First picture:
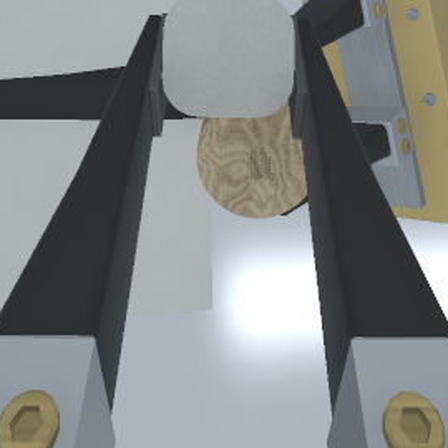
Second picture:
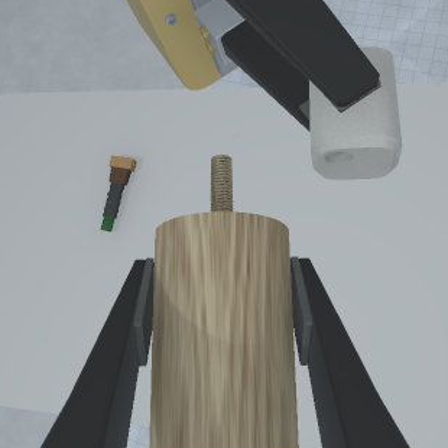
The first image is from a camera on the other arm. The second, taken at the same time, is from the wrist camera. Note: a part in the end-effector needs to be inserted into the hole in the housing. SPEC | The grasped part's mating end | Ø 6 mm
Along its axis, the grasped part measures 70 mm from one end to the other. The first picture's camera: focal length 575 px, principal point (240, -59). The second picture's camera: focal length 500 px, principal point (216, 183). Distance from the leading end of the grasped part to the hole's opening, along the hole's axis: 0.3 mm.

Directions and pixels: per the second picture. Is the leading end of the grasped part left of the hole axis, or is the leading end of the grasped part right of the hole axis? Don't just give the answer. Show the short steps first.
Tip at (221, 158), hole at (338, 158)
Gap along the axis ≈ 0.3 mm
Pushed straight in, it lands at (221, 157)
Its miss has a component of 117.5 px left
Scale that way ≈ 3.77 px/mm
Offset = 117.5 / 3.77 = 31.2 mm
So: Left
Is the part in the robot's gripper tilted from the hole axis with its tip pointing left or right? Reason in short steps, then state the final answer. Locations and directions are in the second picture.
Tip at (221, 158)
50 mm back along its center line: (223, 353)
If it were straight, that would be at (210, 353)
The difference has a component of 12.7 px right
At about 4.28 px/mm, that's 12.7 / 4.28 = 3.0 mm
Its rear end leans asin(3.0 / 50) = 3° that way, so its tip points left
So: Left
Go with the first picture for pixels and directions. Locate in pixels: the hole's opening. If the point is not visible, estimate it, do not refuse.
(248, 57)
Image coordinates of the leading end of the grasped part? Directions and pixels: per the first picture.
(262, 190)
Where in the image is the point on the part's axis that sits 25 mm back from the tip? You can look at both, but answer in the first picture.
(257, 151)
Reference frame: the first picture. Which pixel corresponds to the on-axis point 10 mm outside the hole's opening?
(247, 51)
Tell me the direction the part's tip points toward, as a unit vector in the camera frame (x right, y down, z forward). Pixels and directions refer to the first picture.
[0.02, 0.00, -1.00]
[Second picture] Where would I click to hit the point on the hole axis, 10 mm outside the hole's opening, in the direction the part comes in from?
(340, 193)
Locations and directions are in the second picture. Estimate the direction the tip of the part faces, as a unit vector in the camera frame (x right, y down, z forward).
[0.00, -0.92, 0.40]
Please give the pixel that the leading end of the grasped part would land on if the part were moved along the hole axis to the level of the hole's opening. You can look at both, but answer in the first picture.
(262, 190)
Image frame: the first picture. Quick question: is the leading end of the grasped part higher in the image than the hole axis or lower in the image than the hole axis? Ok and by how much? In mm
31.0 mm lower
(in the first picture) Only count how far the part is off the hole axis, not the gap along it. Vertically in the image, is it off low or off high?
Low
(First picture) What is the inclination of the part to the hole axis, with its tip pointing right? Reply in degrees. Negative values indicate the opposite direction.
0
